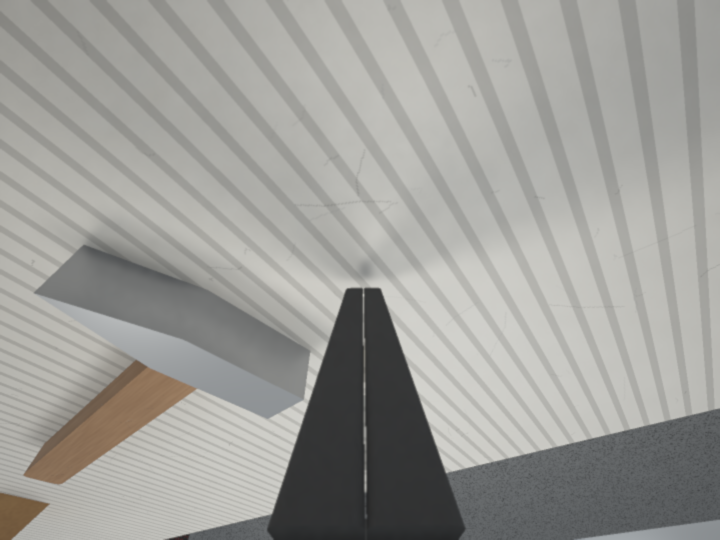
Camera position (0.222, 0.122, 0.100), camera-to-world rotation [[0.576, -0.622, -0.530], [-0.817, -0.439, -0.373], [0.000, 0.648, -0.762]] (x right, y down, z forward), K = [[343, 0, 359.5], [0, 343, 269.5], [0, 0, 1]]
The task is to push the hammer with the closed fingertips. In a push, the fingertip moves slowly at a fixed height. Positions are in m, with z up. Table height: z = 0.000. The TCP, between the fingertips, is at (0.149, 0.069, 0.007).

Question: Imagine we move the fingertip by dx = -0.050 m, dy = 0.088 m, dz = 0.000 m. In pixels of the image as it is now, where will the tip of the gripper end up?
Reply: (82, 272)

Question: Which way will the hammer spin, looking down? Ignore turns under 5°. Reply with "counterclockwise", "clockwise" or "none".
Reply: counterclockwise

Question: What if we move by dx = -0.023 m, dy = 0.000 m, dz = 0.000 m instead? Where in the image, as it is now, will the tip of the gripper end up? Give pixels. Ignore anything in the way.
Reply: (331, 325)
